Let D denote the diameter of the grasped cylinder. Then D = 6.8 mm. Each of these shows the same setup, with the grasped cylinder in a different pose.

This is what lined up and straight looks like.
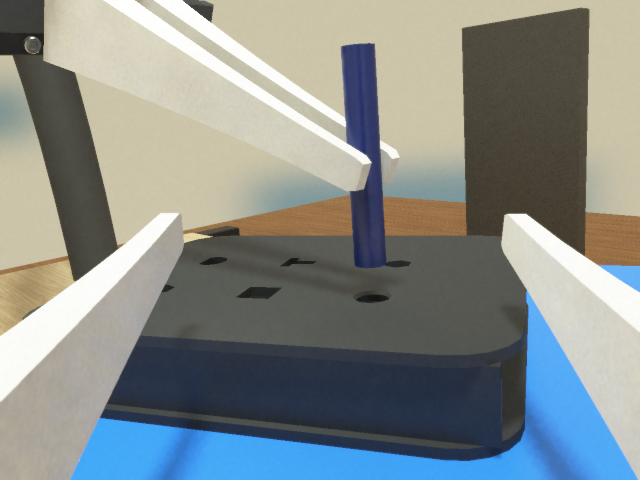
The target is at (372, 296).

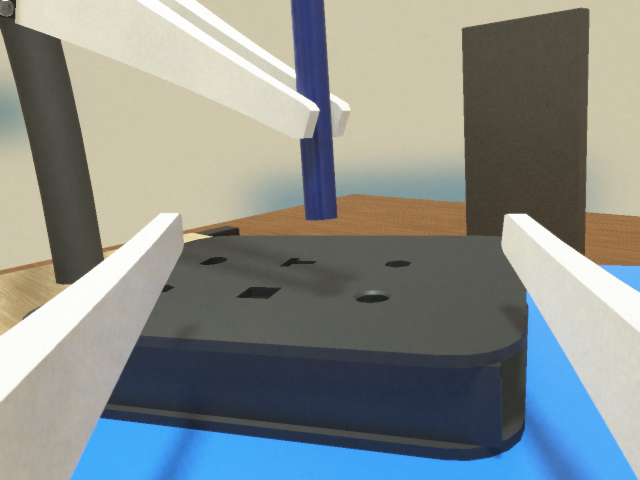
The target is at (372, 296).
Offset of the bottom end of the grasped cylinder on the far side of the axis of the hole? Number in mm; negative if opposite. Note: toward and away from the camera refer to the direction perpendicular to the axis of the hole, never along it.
0
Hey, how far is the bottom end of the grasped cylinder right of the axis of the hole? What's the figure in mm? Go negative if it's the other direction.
-10
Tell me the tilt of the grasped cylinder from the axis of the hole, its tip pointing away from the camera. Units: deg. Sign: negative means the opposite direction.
-5.4
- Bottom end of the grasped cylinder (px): (321, 218)

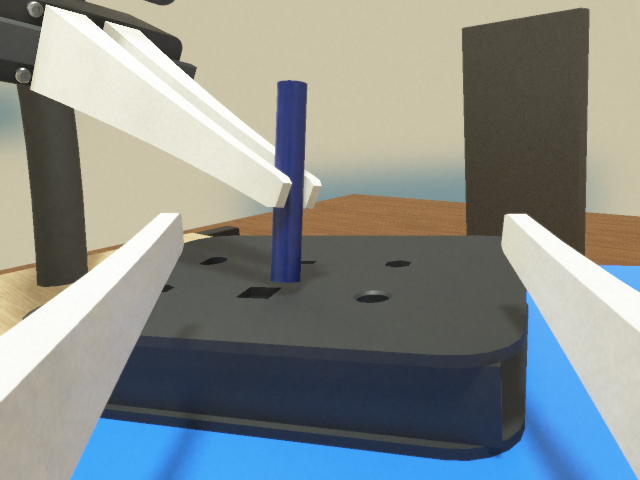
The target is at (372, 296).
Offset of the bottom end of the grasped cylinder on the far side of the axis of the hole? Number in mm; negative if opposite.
8
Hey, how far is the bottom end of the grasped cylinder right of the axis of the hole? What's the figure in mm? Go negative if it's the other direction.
-19
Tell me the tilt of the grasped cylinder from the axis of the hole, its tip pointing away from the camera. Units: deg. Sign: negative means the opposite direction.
-10.2
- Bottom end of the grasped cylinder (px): (285, 281)

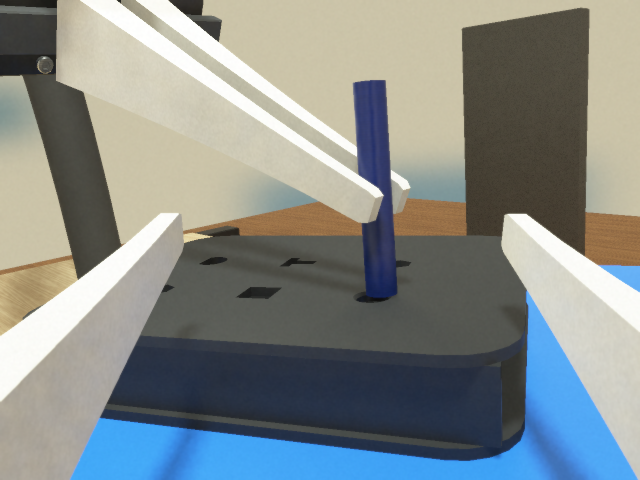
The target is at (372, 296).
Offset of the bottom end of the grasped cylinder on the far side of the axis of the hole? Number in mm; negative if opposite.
1
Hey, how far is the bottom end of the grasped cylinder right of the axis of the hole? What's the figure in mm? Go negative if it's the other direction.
2
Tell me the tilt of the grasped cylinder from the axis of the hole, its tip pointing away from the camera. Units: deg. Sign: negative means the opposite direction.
-3.1
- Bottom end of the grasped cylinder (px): (381, 293)

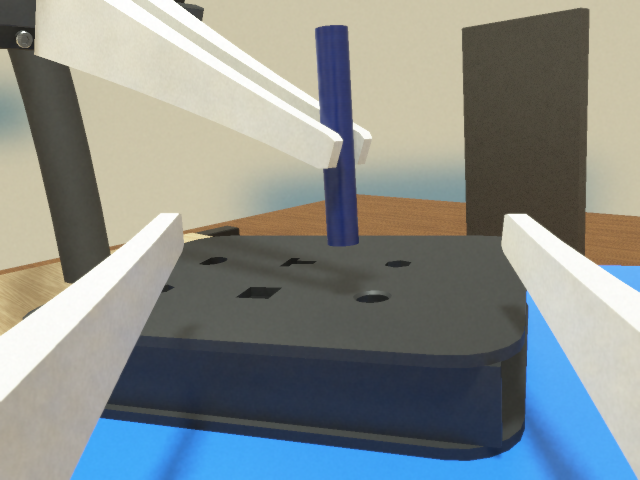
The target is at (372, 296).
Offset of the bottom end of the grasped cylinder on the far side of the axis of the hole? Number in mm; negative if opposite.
2
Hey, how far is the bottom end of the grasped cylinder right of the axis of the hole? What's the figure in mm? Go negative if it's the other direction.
-6
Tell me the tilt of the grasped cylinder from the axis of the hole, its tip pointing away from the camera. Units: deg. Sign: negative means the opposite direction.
-2.8
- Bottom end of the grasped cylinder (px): (343, 243)

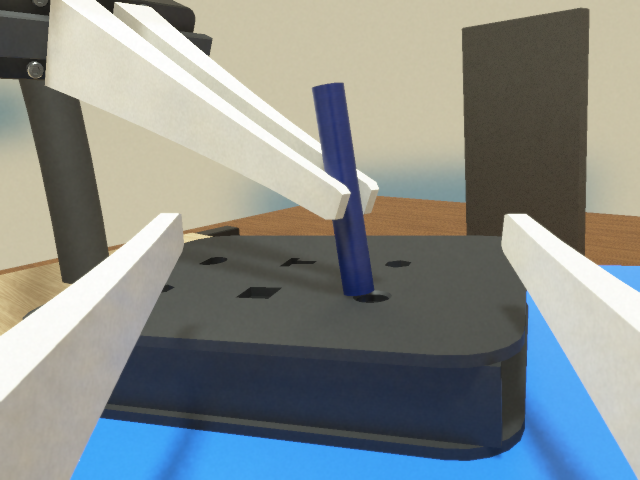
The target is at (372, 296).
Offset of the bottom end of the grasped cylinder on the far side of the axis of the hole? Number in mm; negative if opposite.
2
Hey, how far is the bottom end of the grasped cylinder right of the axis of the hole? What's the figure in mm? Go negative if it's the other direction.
-3
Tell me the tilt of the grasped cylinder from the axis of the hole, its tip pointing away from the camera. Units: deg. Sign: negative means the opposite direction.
-4.2
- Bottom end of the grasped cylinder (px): (359, 291)
